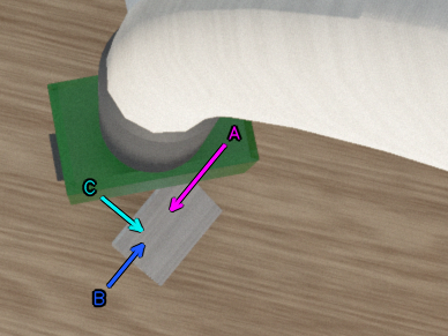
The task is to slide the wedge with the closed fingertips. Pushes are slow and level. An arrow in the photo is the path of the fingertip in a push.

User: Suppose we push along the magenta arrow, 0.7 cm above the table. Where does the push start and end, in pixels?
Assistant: From (224, 145) to (171, 209)

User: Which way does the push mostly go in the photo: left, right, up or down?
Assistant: down

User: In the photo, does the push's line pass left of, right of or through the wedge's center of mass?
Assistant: Through it

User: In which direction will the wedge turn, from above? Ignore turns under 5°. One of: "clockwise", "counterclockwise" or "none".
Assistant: none
